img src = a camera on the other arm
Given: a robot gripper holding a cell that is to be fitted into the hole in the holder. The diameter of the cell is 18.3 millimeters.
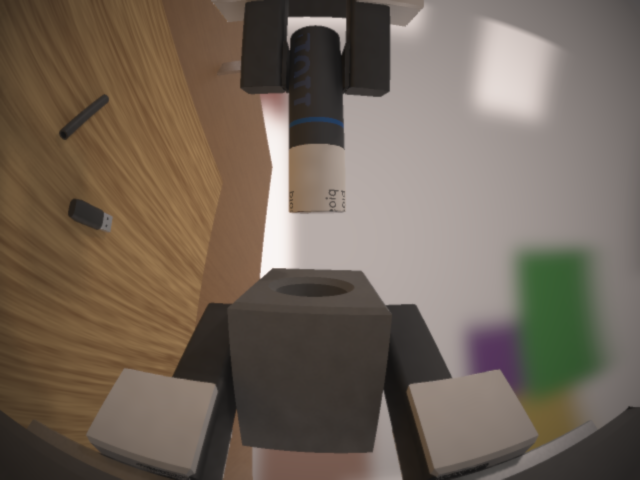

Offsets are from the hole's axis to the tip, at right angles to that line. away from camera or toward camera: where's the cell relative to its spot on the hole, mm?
away from camera, 14.9 mm
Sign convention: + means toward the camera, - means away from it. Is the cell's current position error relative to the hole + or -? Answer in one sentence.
The error is -.
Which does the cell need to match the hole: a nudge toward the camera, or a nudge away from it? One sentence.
It needs a nudge toward the camera.
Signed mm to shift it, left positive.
1.2 mm
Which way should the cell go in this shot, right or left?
It should go left.
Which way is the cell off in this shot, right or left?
It's off to the right.
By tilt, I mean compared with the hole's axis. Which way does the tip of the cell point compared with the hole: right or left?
Right
